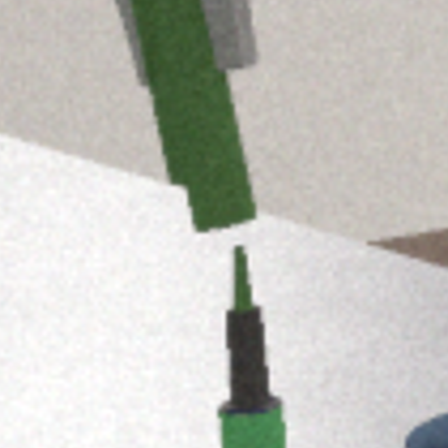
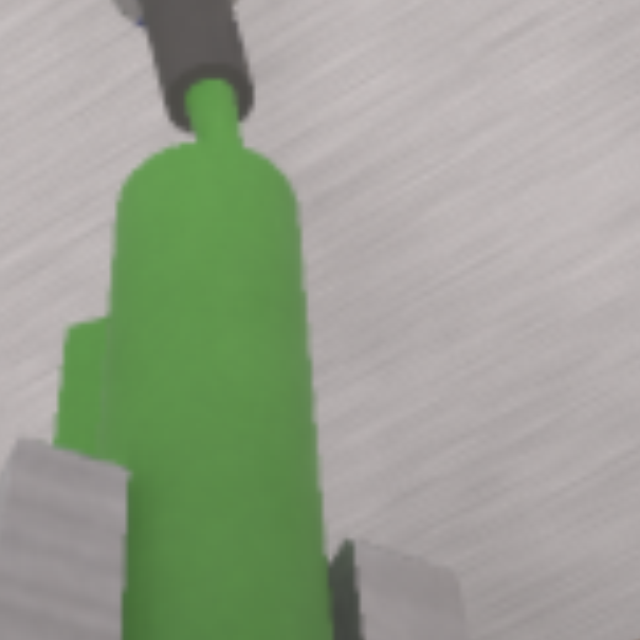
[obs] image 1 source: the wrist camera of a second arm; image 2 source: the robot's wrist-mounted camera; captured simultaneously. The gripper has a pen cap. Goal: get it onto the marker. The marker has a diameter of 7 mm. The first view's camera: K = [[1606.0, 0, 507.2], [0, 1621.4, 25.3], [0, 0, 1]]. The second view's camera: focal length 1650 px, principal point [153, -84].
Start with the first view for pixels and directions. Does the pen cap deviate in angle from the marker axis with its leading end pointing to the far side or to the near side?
Near side

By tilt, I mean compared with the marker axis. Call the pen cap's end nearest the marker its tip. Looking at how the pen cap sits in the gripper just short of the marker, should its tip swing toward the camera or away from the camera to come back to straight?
Its tip should swing 4° away from the camera.

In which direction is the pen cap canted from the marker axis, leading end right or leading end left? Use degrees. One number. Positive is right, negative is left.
8

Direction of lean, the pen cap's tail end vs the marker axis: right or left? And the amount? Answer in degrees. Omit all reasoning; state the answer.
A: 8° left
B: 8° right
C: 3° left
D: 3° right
A

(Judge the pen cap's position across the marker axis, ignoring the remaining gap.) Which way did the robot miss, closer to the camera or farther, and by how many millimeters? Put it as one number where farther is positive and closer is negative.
+3 mm

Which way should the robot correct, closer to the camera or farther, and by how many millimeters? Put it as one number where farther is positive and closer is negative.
-3 mm

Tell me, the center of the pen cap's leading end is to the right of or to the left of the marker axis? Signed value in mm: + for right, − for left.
-2

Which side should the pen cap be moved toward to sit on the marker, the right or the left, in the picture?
right
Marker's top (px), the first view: [239, 246]
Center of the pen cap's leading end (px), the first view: [226, 225]
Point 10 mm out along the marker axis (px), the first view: [234, 188]
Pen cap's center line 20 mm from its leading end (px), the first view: [201, 111]
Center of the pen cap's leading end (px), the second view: [207, 213]
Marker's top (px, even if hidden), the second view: [235, 200]
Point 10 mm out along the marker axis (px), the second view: [263, 310]
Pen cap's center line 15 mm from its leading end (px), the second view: [207, 389]
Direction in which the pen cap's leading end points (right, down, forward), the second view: [0.03, -0.46, 0.89]
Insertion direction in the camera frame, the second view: [-0.12, -0.49, 0.86]
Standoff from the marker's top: 3 mm
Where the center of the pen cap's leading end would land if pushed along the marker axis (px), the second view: [199, 177]
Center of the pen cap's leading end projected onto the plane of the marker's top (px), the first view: [227, 245]

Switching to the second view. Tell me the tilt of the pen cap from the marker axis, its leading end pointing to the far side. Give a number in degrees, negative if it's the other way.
4

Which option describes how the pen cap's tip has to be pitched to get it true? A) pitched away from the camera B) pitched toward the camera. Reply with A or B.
B
